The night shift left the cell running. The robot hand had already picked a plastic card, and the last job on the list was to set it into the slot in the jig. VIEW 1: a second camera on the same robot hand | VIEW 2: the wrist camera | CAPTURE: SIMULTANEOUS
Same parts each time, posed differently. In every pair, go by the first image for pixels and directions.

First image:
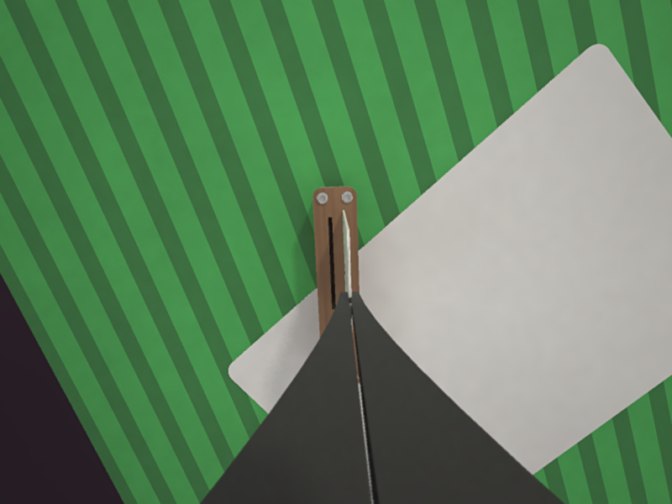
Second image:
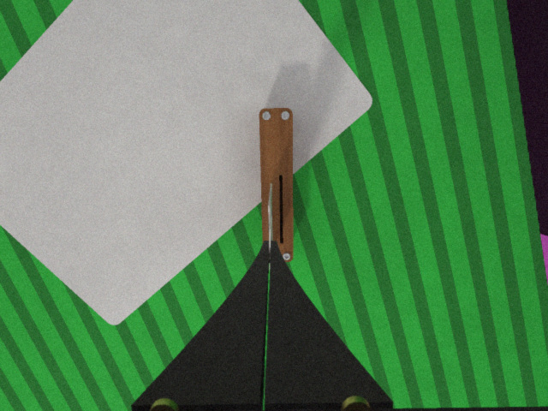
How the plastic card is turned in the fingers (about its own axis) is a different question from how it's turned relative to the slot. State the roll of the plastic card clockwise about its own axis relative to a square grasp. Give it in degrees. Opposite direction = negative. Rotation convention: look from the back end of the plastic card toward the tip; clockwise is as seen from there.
0.0

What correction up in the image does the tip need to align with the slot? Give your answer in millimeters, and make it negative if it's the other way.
-5.1

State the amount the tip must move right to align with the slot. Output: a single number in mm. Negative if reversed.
-7.5

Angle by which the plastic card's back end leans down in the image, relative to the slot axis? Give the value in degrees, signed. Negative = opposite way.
0.0

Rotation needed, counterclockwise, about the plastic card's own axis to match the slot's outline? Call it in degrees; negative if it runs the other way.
0.0

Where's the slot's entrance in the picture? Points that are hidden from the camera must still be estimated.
[332, 264]

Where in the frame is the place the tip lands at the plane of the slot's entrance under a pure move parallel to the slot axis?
[344, 255]

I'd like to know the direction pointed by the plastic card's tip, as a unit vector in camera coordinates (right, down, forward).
[0.00, -0.19, 0.98]

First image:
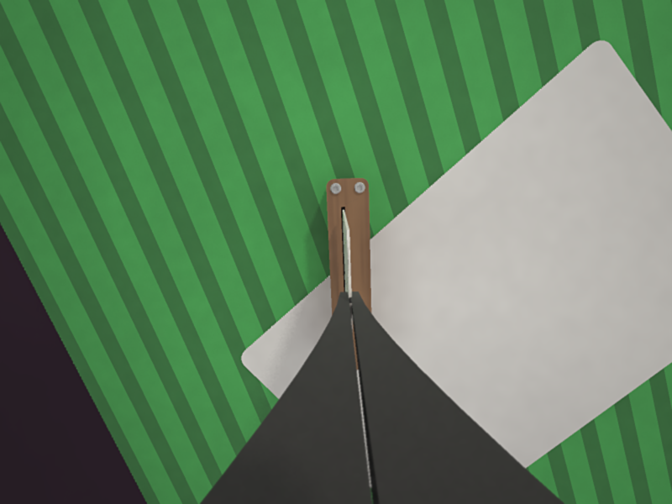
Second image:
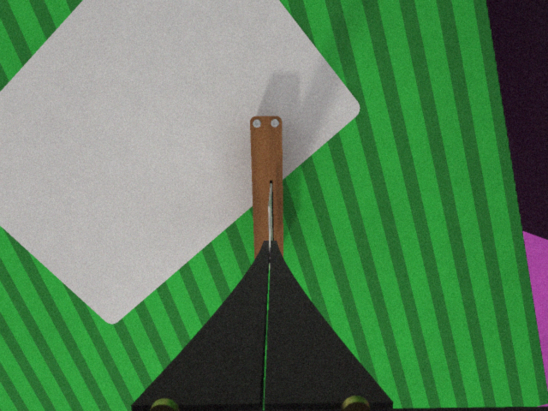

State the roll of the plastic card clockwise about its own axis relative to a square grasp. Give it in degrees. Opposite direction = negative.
0.0

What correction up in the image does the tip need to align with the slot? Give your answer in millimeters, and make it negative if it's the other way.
0.0

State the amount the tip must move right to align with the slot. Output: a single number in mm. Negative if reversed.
0.0

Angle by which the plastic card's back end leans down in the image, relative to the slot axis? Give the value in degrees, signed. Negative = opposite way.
0.0

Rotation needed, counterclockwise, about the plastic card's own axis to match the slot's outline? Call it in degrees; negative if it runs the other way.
0.0

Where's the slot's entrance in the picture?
[344, 252]

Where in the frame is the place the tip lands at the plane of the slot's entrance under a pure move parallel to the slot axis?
[344, 252]

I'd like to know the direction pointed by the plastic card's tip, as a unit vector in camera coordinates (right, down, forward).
[0.00, -0.19, 0.98]

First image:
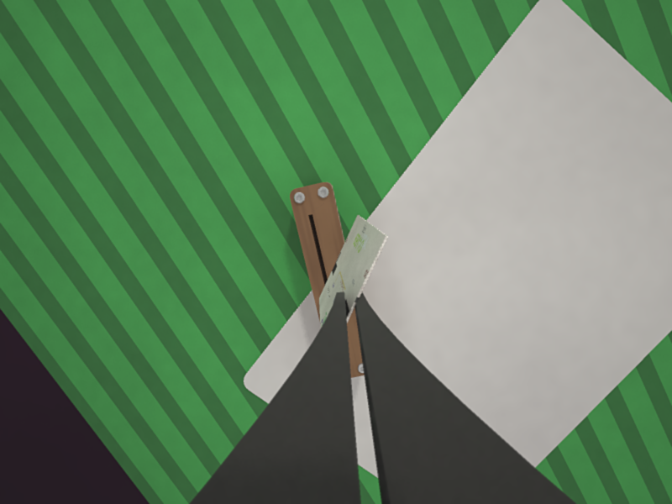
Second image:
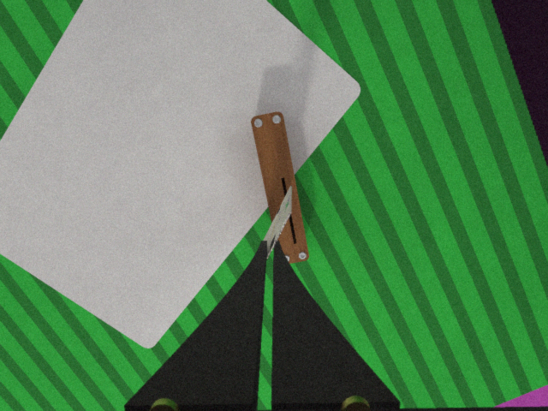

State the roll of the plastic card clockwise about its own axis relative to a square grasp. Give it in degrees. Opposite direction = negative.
26.7

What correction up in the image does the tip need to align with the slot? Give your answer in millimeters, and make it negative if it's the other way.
-2.5

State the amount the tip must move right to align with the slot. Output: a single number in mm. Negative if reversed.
-10.4

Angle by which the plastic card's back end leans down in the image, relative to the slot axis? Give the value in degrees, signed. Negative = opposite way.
-0.3

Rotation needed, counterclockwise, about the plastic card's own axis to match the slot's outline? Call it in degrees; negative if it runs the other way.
36.9

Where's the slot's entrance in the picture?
[321, 260]

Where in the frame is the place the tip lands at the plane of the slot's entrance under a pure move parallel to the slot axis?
[338, 256]

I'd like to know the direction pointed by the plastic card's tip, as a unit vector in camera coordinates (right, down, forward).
[-0.06, -0.18, 0.98]

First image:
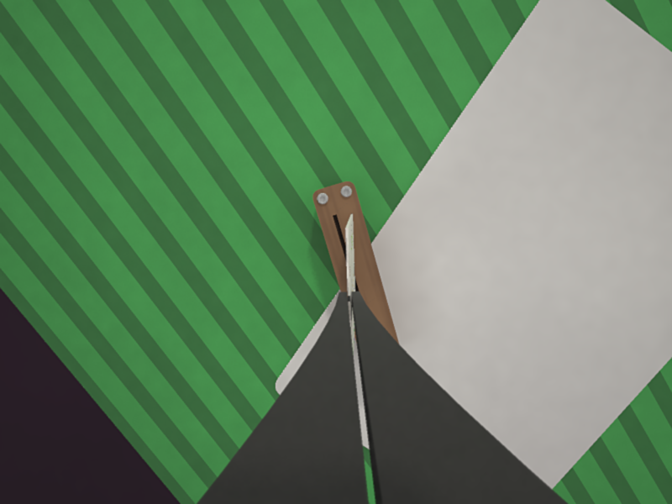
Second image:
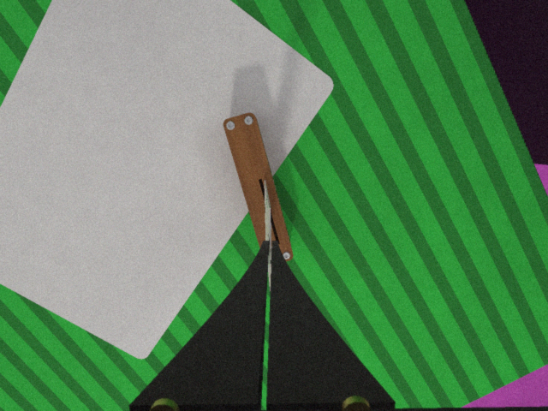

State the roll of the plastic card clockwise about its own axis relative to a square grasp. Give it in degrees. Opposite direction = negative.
0.1

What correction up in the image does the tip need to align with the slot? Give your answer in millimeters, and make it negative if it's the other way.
-0.5

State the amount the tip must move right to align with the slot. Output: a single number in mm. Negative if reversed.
-3.1

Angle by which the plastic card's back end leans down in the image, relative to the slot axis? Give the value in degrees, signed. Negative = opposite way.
-1.3

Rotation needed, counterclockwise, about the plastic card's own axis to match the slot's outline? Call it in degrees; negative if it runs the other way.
14.2

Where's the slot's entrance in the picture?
[348, 260]

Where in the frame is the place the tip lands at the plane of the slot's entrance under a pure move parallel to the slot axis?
[353, 259]

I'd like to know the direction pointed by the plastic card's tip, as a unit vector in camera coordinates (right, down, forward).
[0.06, -0.16, 0.99]

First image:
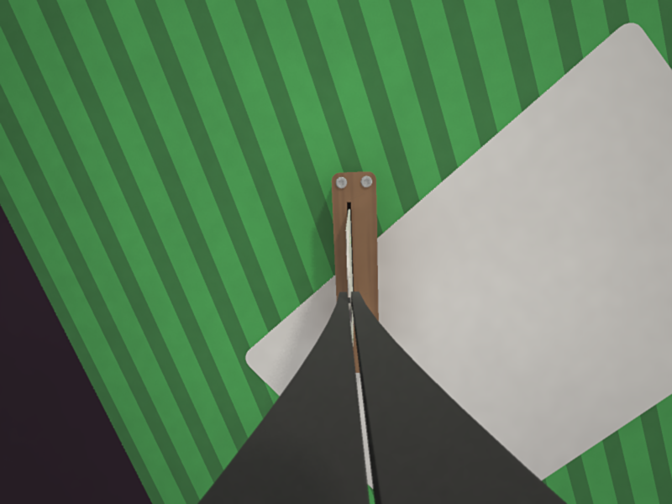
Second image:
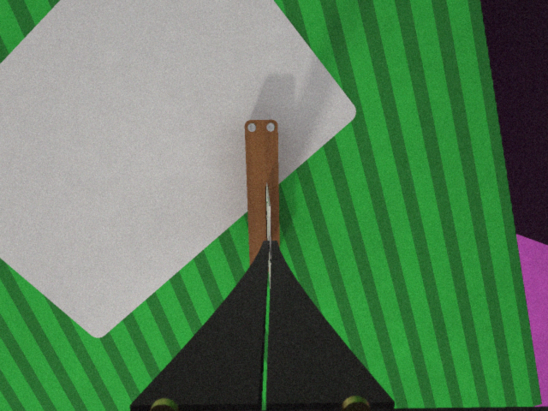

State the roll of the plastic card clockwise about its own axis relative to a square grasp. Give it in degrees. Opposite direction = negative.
0.0

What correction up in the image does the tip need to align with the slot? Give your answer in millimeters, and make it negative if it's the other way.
3.3

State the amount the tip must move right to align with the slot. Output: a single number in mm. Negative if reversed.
-0.2

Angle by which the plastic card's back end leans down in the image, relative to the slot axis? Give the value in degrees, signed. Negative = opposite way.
0.0

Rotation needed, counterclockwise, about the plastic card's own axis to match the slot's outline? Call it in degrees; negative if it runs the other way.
0.0

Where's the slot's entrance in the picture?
[350, 250]

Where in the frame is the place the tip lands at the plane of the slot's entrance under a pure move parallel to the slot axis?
[350, 255]

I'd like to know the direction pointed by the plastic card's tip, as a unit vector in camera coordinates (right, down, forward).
[0.04, -0.20, 0.98]
